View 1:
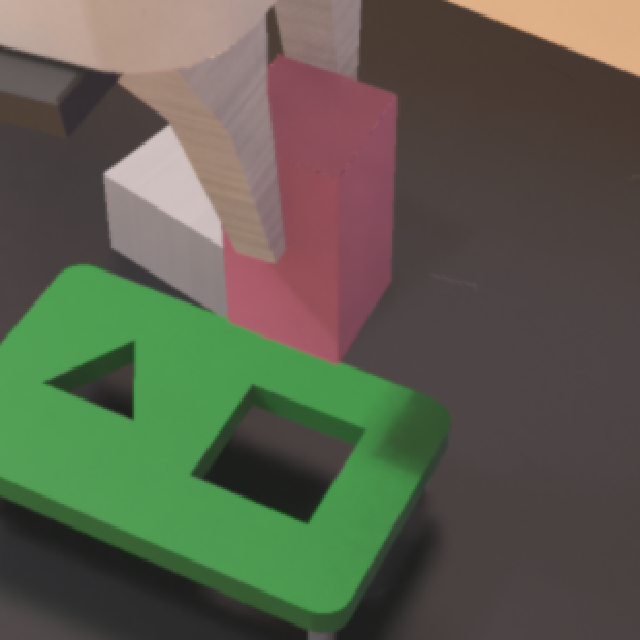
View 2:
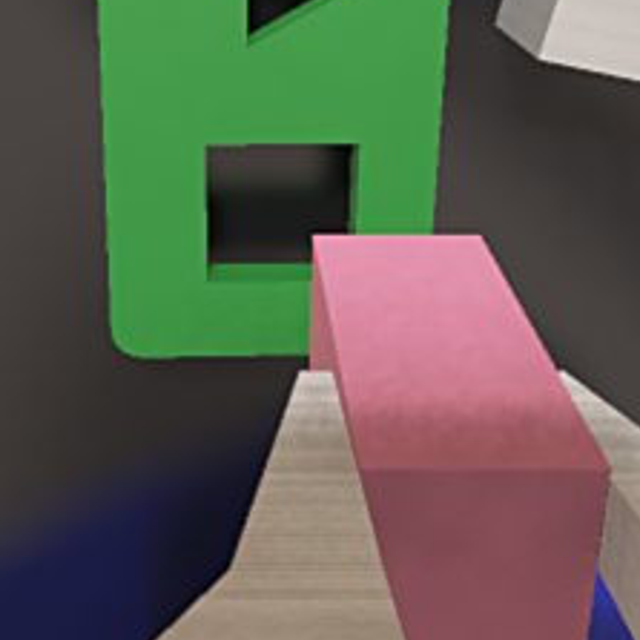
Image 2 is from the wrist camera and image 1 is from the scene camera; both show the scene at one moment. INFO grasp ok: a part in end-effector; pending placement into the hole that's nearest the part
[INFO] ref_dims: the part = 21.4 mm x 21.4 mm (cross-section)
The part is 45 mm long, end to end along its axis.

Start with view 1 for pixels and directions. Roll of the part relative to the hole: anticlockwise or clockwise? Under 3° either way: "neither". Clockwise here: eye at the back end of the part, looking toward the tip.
neither
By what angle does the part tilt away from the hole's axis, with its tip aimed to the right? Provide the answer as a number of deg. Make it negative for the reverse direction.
1
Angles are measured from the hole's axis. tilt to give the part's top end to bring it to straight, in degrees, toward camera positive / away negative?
-2°
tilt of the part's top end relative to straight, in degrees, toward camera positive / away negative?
+2°
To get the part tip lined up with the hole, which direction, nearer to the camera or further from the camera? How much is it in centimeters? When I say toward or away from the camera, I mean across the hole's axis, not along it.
1.07 cm nearer
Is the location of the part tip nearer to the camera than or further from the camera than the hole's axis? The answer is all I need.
Further
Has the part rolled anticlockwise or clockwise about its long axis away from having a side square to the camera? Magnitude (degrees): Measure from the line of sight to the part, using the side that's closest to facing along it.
28° clockwise
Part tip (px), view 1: [310, 302]
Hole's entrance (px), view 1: [279, 451]
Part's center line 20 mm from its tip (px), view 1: [309, 224]
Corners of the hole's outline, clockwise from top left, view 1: [252, 383], [366, 429], [307, 524], [189, 475]
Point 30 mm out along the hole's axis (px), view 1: [277, 345]
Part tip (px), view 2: [392, 308]
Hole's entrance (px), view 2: [281, 214]
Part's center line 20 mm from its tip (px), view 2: [421, 398]
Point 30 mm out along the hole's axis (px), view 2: [301, 310]
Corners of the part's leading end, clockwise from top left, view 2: [313, 234], [479, 234], [466, 378], [309, 378]
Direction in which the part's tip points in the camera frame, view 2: [0.00, -0.30, 0.95]
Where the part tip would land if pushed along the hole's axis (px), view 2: [356, 214]
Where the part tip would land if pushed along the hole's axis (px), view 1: [309, 407]
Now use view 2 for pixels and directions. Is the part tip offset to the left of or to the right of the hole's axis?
Right
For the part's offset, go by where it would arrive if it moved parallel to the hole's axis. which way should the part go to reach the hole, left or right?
left
